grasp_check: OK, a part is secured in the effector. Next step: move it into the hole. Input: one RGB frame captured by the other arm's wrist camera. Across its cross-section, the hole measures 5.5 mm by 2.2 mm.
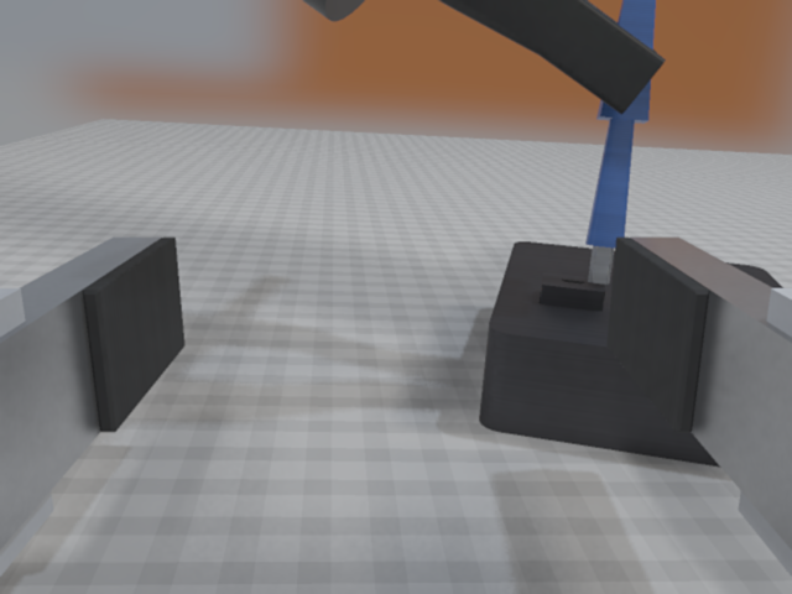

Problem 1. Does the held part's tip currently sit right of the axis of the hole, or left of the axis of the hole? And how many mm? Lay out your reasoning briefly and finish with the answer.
Tip at (598, 283), hole at (573, 281)
Gap along the axis ≈ 0.3 mm
Pushed straight in, it lands at (598, 284)
Its miss has a component of 25.6 px right
Scale that way ≈ 4.45 px/mm
Offset = 25.6 / 4.45 = 5.8 mm
=> 5.8 mm right
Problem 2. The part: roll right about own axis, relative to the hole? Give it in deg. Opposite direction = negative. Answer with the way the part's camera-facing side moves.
4
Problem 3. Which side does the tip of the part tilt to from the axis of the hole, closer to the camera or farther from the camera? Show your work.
If it were straight, the part would be seen about 75° from end-on
It's seen about 85° from end-on
Its back end leans 85 - 75 = 10° farther from the camera, so its tip points closer to the camera
=> Closer
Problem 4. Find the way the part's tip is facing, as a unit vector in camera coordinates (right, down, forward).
[-0.10, 0.98, 0.15]
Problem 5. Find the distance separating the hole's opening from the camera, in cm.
17.4 cm
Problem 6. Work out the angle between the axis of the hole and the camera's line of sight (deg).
75
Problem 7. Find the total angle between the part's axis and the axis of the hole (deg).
10
